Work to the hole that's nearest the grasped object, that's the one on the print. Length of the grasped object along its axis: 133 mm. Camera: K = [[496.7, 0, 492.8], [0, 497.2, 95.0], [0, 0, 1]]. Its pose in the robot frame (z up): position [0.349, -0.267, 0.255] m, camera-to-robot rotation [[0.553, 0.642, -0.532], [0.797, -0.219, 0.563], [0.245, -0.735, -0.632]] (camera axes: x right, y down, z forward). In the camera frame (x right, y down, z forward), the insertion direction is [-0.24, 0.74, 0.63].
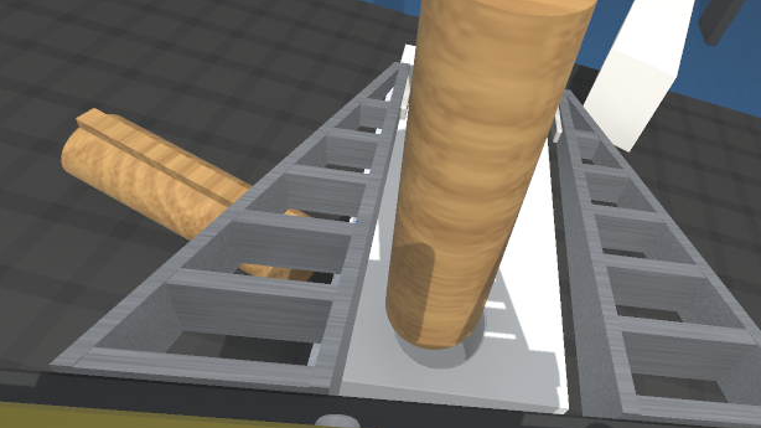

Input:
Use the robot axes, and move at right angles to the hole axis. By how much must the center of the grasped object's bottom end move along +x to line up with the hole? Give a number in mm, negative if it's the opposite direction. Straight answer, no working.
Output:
1.0

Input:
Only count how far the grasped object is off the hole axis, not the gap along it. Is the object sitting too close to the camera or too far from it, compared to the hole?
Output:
Too close

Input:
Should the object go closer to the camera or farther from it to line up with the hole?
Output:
Farther

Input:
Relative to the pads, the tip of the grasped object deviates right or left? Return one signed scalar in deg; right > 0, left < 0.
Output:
0

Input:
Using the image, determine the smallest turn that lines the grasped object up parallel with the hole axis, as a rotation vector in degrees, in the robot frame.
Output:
[-1, 3, 0]

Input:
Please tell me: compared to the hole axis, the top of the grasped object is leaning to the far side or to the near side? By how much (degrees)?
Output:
far side, 1°

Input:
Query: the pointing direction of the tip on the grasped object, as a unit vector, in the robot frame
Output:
[0.05, 0.02, -1.00]

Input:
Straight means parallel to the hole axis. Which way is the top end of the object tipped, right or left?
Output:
It's tipped left.

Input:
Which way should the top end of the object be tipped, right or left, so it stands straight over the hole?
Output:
It should be tipped right.
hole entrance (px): [440, 318]
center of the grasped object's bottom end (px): [434, 299]
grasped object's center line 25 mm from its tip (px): [444, 262]
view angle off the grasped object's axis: 29°
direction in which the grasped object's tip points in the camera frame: [-0.20, 0.76, 0.62]
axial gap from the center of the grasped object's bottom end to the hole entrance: 19.3 mm
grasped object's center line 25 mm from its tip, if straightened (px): [447, 264]
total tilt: 3°
